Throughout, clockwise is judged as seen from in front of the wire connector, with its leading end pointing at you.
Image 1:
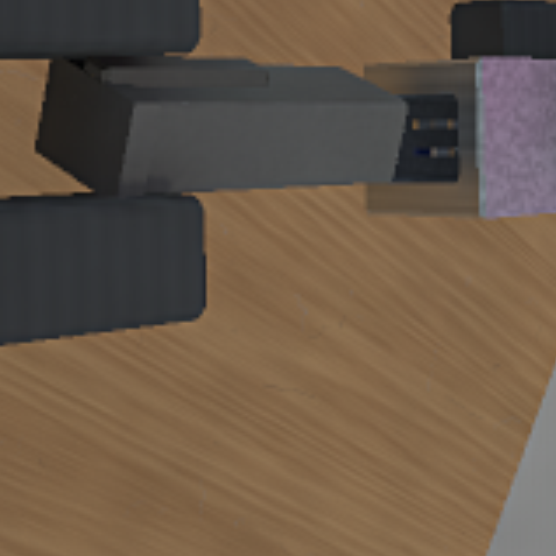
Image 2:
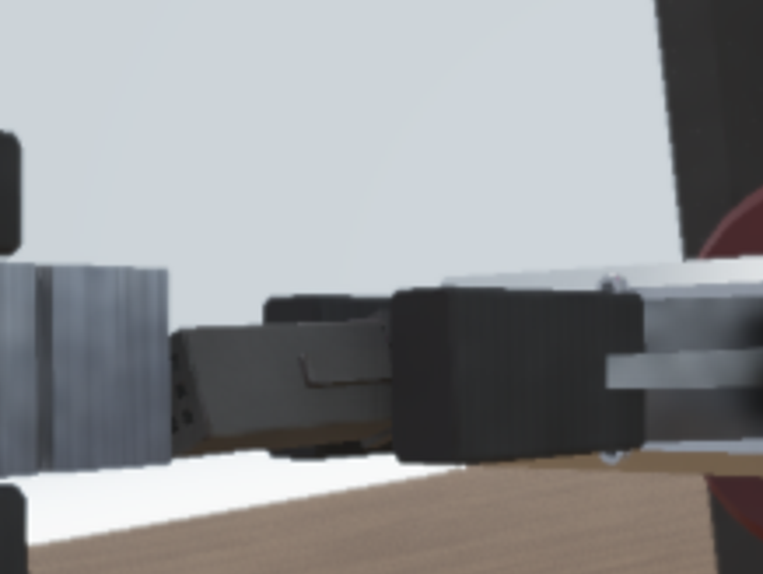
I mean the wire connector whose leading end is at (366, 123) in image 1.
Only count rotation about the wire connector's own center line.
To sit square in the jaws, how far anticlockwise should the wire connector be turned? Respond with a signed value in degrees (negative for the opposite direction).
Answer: -20
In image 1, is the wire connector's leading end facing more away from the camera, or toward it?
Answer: Away
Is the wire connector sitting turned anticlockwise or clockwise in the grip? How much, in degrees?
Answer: Anticlockwise, 20 degrees
